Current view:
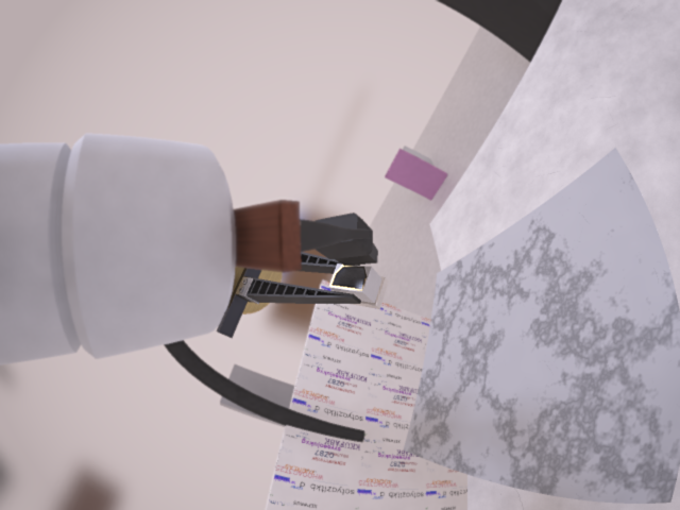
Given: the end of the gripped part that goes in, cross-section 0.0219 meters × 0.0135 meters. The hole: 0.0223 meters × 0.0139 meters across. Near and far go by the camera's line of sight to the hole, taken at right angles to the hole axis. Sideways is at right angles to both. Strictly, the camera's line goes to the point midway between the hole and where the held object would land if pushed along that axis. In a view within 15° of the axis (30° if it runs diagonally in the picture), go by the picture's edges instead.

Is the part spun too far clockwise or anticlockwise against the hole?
anticlockwise

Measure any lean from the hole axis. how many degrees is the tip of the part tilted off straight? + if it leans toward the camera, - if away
-8.6°

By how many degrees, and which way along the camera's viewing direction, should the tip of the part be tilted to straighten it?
8.6° toward the camera

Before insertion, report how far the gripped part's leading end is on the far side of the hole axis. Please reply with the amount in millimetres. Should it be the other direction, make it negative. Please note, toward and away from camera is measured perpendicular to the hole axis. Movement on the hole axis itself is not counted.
4.6
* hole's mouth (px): (349,277)
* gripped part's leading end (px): (361,254)
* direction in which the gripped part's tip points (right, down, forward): [0.48, 0.35, 0.80]
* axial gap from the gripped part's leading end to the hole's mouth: 2.1 mm
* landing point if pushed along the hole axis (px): (363,256)
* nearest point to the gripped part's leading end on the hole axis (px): (347,275)
